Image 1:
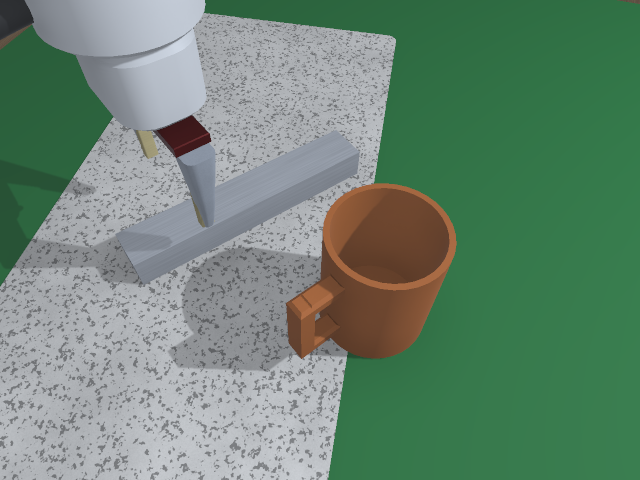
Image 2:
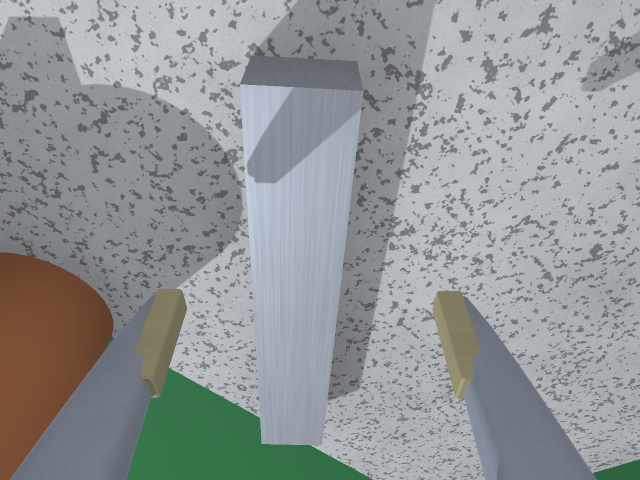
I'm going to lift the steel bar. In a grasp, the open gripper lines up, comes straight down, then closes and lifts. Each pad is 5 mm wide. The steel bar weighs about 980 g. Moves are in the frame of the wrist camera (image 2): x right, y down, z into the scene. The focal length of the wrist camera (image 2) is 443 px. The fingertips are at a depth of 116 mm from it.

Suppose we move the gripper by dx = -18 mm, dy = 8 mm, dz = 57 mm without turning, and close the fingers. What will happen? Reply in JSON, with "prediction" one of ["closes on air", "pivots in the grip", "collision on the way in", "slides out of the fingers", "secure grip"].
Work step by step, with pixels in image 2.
Open fingertips: (183, 299) and (350, 300)
Their height above the table: 11 mm
Way in: clear.
The fingers overlap it by 12 mm from their tips.
Width at the pads: 29 mm
Once gripped, the pads press on it head-on.
Weight: about 980 g
Center of mass: (296, 304), 2 mm horizontally from the middle of where it's gripped
The pads can hold that.
Answer: {"prediction": "secure grip"}
